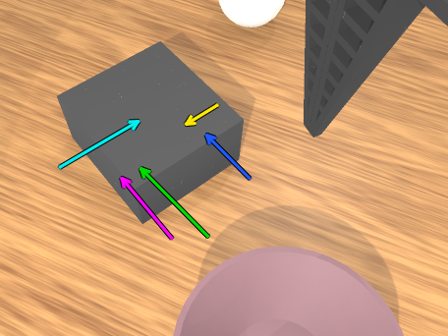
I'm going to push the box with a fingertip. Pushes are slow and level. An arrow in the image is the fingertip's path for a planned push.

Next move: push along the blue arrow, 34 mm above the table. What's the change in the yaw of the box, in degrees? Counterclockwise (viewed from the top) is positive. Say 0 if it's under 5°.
9
